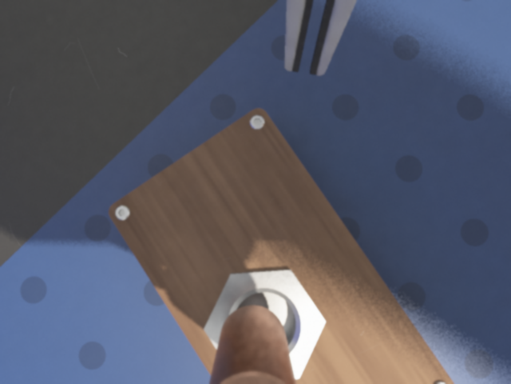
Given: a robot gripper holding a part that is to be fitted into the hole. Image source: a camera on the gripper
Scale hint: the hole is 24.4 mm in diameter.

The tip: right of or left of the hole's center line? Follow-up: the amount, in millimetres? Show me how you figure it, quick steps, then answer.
Tip at [252, 337], hole at [264, 325]
Gap along the axis ≈ 6.2 mm
Pushed straight in, it lands at [253, 333]
Its miss has a component of 11.1 px left
Scale that way ≈ 2.61 px/mm
Offset = 11.1 / 2.61 = 4.3 mm
=> 4.3 mm left
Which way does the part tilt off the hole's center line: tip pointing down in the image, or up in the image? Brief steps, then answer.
Tip at [252, 337]
30 mm back along its center line: [252, 374]
If it were straight, that would be at [249, 366]
The difference has a component of 8.7 px down in the image
At about 3.53 px/mm, that's 8.7 / 3.53 = 2.5 mm
Its tail end leans asin(2.5 / 30) = 5° that way, so its tip points up in the image
=> Up
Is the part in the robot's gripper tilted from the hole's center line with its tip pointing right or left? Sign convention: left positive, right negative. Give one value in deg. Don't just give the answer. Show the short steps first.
Tip at [252, 337]
30 mm back along its center line: [252, 374]
If it were straight, that would be at [249, 366]
The difference has a component of 3.2 px right
At about 3.41 px/mm, that's 3.2 / 3.41 = 0.9 mm
Its tail end leans asin(0.9 / 30) = 2° that way, so its tip points left
=> 2
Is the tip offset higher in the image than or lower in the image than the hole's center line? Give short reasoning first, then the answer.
Tip at [252, 337], hole at [264, 325]
Gap along the axis ≈ 6.2 mm
Pushed straight in, it lands at [253, 333]
Its miss has a component of 7.8 px down in the image
Scale that way ≈ 2.68 px/mm
Offset = 7.8 / 2.68 = 2.9 mm
=> Lower
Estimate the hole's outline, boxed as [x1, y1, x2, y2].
[232, 293, 296, 358]
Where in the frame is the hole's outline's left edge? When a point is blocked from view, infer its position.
[232, 325]
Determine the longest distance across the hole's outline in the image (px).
65
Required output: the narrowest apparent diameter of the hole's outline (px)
63
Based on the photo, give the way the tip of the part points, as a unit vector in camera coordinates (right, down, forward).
[0.00, 0.00, 1.00]
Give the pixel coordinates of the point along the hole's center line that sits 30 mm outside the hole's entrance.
[264, 349]
